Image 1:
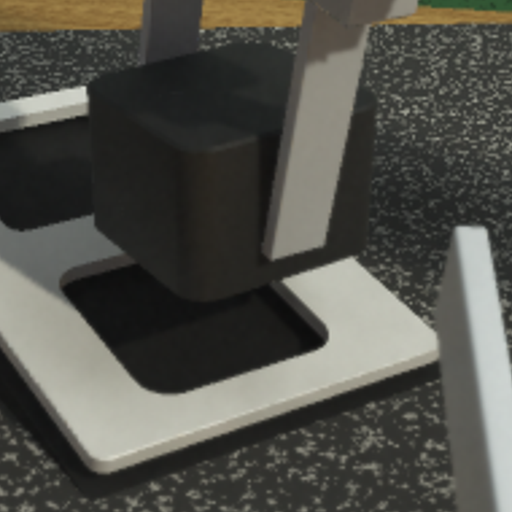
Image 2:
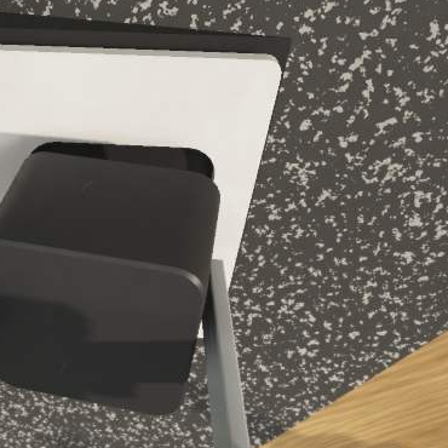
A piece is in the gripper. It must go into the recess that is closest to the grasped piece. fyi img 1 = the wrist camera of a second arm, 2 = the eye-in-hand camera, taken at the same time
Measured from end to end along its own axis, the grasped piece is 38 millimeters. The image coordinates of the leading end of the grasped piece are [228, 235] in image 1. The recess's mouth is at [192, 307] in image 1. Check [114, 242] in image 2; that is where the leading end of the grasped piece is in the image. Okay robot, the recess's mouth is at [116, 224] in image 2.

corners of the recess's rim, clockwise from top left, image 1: [47, 273], [225, 226], [343, 341], [152, 403]
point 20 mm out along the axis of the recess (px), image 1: [200, 243]
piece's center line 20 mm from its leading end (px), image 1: [228, 162]
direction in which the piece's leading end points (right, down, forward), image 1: [0.04, 0.83, 0.55]
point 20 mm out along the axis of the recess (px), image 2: [114, 264]
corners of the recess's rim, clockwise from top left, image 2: [25, 140], [219, 149], [192, 294], [33, 285]
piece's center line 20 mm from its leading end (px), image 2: [99, 288]
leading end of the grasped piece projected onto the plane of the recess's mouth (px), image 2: [117, 203]
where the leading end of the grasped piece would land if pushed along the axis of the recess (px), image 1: [218, 298]
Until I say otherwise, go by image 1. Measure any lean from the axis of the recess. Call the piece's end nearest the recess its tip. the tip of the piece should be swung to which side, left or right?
left
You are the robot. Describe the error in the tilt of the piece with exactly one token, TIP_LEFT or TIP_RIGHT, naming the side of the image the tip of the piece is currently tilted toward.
TIP_RIGHT
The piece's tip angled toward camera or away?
toward
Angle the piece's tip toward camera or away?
away
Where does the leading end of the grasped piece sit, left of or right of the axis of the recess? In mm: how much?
6.5 mm right
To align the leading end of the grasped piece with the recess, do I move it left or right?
left
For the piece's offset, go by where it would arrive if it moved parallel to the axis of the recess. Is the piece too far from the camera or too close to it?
Too far from the camera, by 5.1 mm.
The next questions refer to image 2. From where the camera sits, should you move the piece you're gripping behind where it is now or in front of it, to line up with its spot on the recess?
Behind
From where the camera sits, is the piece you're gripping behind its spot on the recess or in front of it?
In front
